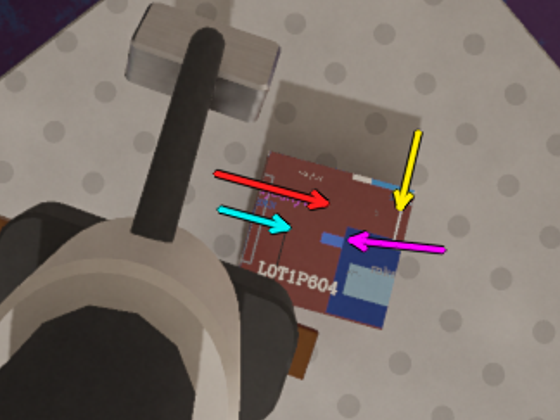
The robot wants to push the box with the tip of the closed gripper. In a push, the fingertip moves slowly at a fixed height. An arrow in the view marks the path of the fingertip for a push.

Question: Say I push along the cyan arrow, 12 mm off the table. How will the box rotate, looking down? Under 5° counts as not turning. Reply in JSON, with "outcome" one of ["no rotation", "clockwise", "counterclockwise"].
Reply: {"outcome": "no rotation"}

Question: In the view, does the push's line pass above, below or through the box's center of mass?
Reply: Through it

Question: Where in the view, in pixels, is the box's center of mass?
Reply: (323, 237)

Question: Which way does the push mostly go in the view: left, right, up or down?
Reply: right

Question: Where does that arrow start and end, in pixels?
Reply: From (220, 209) to (287, 227)
